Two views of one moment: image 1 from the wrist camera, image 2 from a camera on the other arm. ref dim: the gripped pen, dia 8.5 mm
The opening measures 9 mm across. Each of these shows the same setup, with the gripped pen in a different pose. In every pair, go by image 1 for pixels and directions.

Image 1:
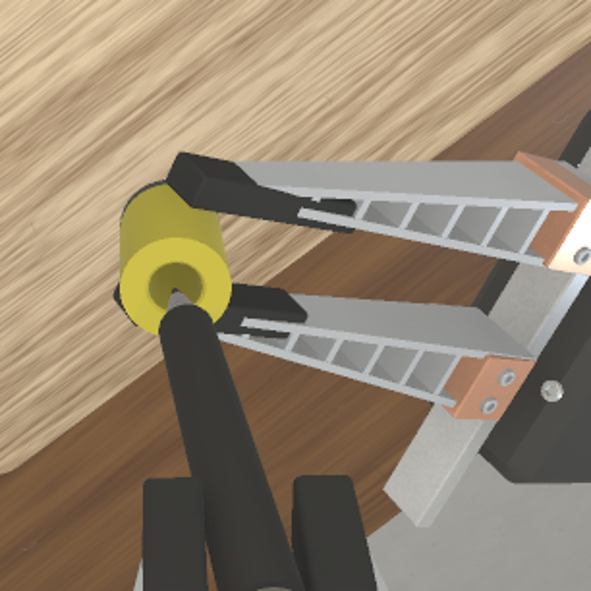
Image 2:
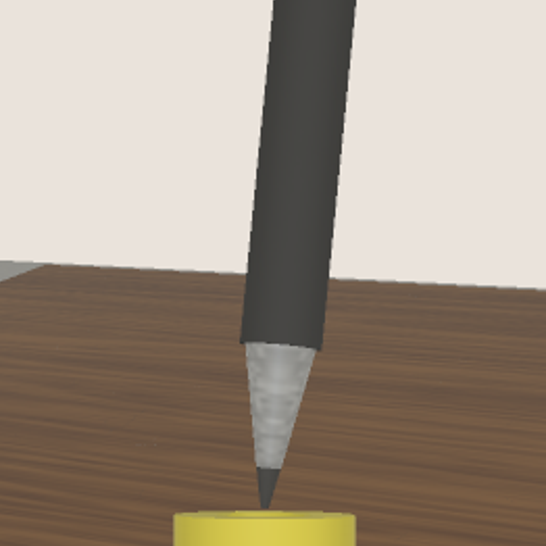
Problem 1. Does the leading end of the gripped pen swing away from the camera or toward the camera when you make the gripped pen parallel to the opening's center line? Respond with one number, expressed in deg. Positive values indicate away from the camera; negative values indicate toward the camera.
-4
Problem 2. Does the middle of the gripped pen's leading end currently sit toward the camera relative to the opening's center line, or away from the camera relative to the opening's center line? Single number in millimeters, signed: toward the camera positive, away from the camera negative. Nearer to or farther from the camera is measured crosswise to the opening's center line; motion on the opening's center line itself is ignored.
0.2
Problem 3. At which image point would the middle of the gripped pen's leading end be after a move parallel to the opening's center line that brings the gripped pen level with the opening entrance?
(174, 288)
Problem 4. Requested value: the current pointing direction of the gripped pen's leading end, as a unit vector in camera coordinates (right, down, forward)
[-0.08, -0.34, 0.94]

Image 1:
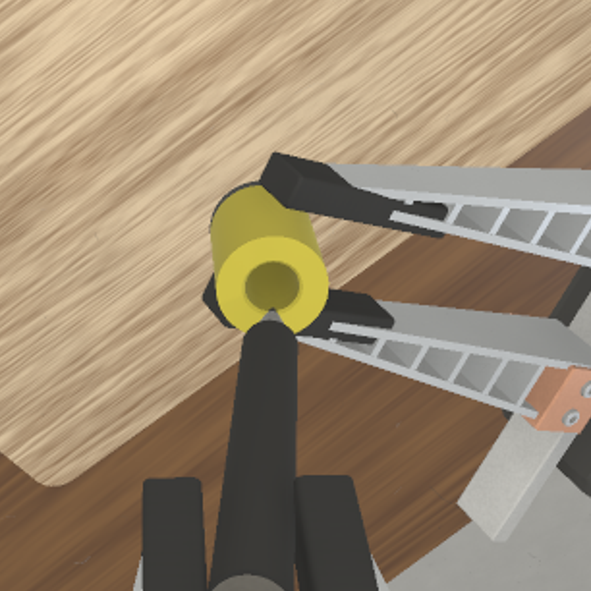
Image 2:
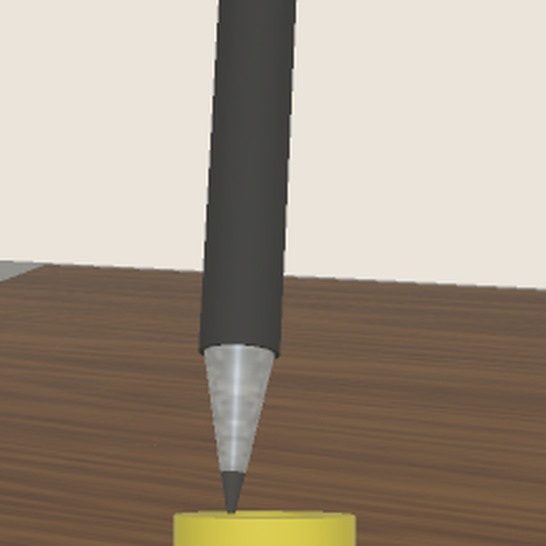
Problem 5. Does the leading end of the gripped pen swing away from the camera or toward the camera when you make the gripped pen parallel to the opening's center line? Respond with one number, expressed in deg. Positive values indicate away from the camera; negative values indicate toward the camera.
-8
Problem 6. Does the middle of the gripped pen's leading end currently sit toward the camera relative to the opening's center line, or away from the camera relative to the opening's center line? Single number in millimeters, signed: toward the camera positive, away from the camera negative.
-3.8
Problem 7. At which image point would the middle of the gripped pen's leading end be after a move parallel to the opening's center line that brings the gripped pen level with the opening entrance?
(272, 309)
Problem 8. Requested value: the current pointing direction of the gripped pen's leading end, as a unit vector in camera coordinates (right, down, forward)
[0.13, -0.29, 0.95]

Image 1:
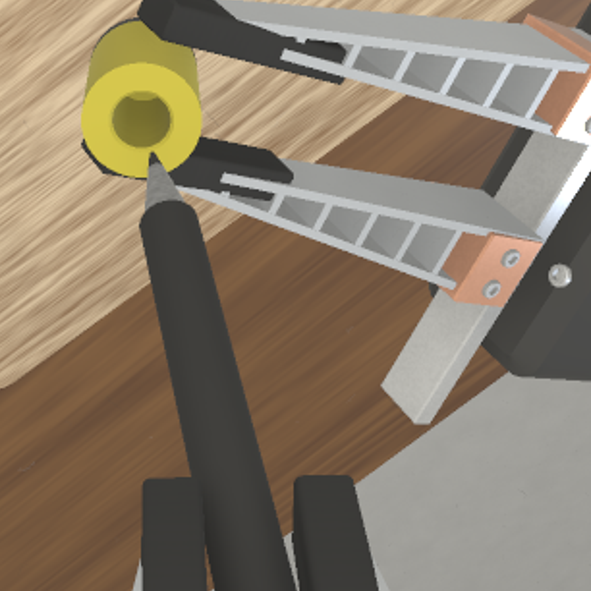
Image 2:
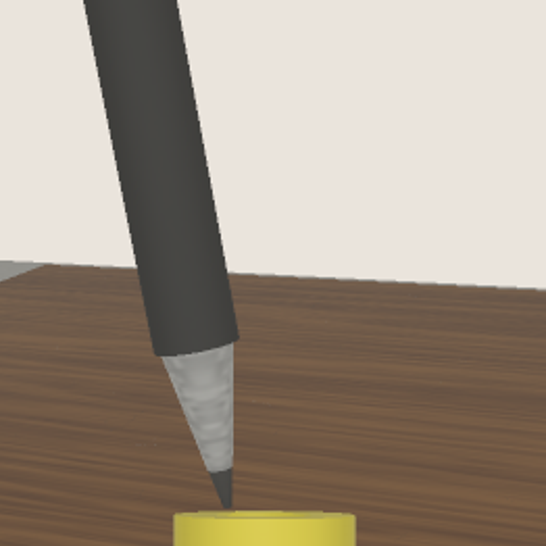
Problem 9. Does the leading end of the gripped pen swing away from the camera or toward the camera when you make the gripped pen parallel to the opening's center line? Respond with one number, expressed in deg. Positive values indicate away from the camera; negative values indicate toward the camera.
15
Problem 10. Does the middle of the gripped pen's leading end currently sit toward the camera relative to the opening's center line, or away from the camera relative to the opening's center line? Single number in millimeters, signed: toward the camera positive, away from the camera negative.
-4.9
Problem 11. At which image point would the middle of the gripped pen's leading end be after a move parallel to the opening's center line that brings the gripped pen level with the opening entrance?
(152, 151)
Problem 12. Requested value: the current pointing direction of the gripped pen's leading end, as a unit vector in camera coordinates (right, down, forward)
[-0.13, -0.66, 0.74]

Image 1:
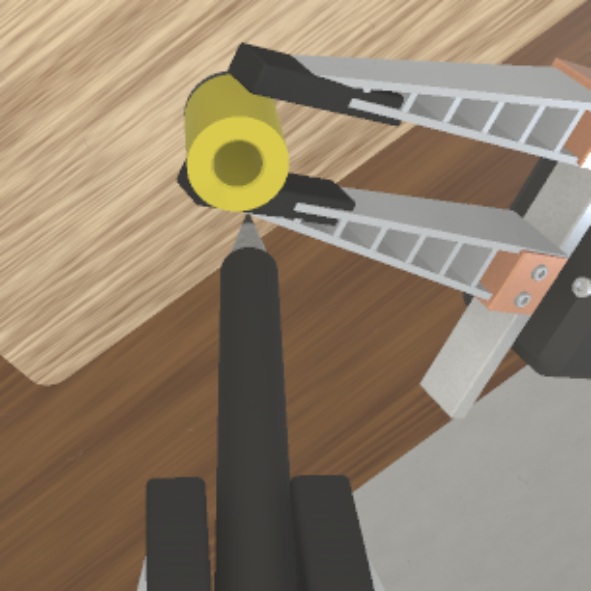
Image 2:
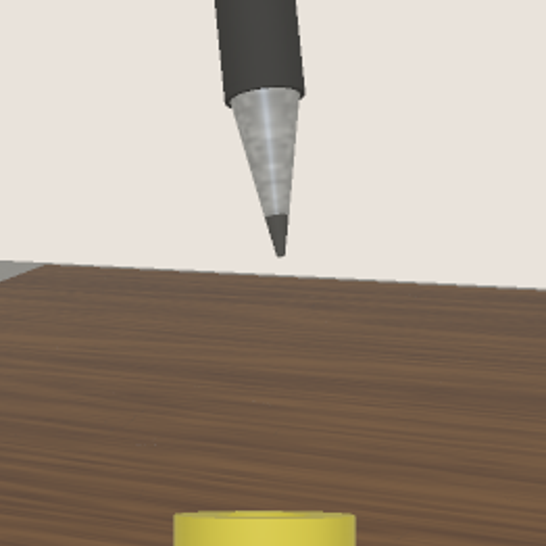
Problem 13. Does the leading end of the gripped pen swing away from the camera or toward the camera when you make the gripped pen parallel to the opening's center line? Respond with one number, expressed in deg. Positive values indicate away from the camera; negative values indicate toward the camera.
4
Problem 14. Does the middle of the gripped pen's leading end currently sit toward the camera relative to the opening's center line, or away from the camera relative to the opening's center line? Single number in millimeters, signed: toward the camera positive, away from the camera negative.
2.0
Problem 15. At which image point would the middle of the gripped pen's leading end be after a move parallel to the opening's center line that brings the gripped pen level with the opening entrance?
(237, 154)
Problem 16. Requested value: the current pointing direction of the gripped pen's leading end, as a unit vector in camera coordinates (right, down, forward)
[0.07, -0.52, 0.85]

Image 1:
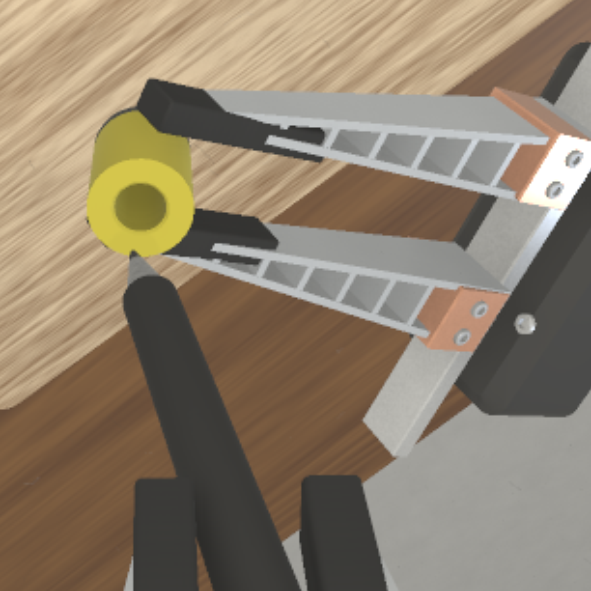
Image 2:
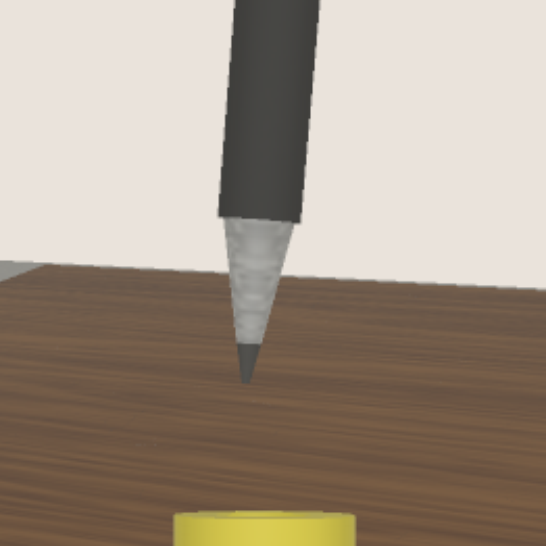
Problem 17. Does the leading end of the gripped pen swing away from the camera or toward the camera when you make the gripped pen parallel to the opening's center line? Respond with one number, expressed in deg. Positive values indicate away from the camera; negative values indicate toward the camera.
-1
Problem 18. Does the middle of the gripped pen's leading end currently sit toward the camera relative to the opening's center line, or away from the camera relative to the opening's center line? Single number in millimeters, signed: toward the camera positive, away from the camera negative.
-1.6
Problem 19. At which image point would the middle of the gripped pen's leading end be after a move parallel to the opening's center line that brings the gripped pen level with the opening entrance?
(134, 217)
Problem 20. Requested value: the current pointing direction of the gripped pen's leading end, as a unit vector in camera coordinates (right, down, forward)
[-0.16, -0.43, 0.89]
